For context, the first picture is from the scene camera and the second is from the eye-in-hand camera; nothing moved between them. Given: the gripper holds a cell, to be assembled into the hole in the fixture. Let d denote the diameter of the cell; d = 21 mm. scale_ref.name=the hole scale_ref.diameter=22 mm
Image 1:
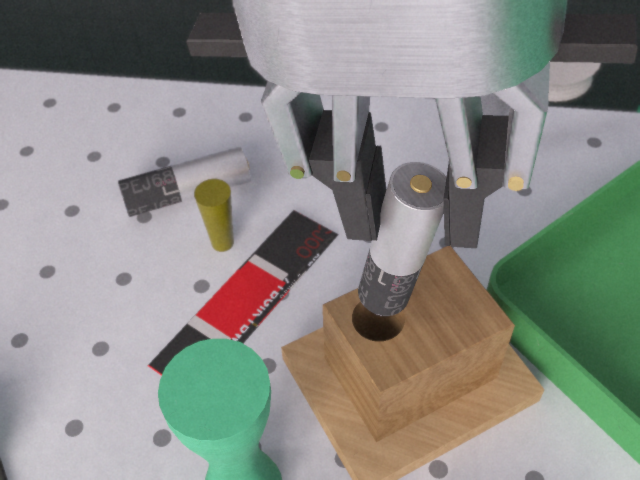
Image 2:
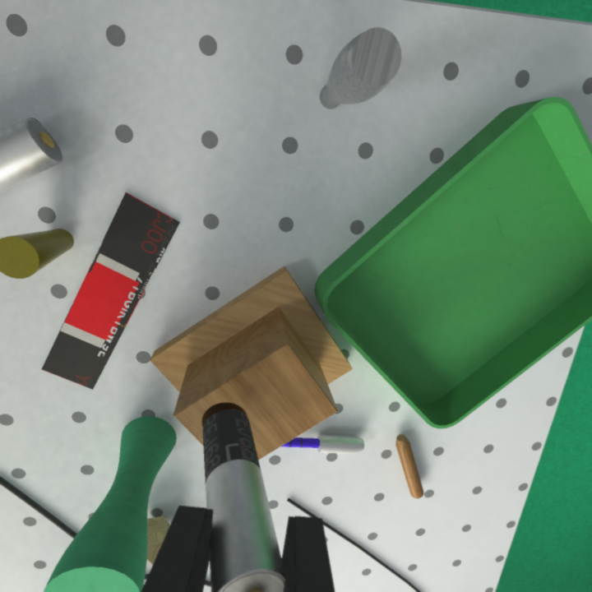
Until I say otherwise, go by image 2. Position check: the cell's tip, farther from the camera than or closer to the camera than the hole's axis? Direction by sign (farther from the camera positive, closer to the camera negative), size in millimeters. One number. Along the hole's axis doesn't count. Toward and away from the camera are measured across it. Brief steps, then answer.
Image 2: tip at (226, 428), hole at (225, 421)
Image 1: tip at (383, 293), hole at (378, 318)
Let g be the gap along the axis, d the offset away from image 2's camera, and s the offset to the right in image 2
s ≈ 0.9 mm
In image 2 it looks 2.9 mm out along the axis: 0.61 g + 0.79 d = 2.9
In image 1 it looks 10.0 mm out along the axis: 0.52 g - 0.85 d - 0.08 s = 10.0
Solving: g = 11.2 mm, d = -5.0 mm
Final answer: -5.0
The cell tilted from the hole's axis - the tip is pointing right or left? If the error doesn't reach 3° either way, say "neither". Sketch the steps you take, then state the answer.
Tip at (226, 428)
50 mm back along its center line: (241, 531)
If it were straight, that would be at (219, 532)
The difference has a component of 22.1 px right
At about 3.15 px/mm, that's 22.1 / 3.15 = 7.0 mm
Its back end leans asin(7.0 / 50) = 8° that way, so its tip points left
Final answer: Left
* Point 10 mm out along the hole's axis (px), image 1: (379, 305)
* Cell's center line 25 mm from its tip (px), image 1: (395, 259)
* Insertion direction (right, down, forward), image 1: [0.02, 0.60, 0.80]
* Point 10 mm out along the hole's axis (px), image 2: (223, 436)
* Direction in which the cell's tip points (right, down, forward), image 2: [-0.27, -0.34, 0.90]
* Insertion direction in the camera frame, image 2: [-0.13, -0.33, 0.94]
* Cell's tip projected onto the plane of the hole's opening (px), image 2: (227, 413)
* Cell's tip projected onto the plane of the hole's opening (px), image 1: (382, 308)
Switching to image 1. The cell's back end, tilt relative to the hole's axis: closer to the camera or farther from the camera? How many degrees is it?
1° closer
